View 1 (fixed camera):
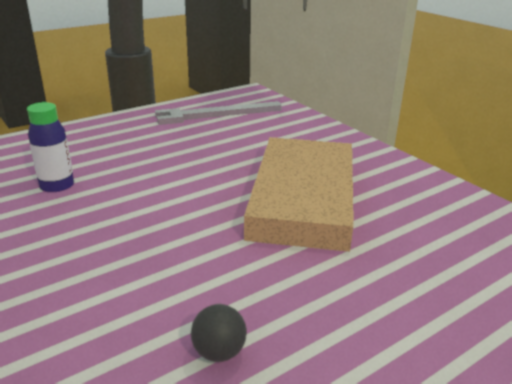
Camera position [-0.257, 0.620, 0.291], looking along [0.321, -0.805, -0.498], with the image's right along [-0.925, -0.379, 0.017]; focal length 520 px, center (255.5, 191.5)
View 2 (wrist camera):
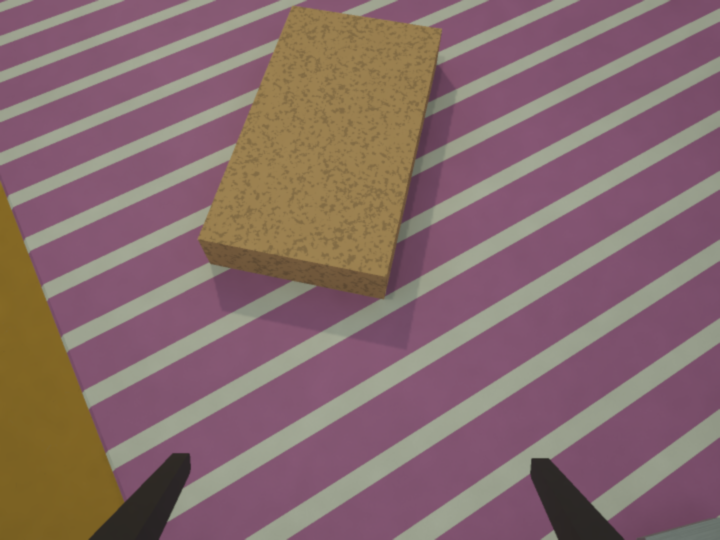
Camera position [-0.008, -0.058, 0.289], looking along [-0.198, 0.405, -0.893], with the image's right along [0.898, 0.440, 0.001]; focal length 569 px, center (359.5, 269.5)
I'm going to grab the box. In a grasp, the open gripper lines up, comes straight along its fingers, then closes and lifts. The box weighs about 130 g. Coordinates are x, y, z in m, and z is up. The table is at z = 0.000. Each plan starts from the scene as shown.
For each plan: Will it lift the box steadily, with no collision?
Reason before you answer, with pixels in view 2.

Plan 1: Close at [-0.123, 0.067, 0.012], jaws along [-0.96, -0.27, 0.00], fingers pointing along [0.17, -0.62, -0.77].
Open fingertips: [210, 223] and [337, 244]
Their height above the table: 0.012 m
Way in: a finger hits the box at [347, 203].
Answer: No

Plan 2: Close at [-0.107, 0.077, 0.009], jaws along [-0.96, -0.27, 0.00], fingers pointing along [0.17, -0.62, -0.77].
Open fingertips: [244, 223] and [370, 244]
Their height above the table: 0.009 m
Way in: a finger hits the box at [382, 198].
Answer: No
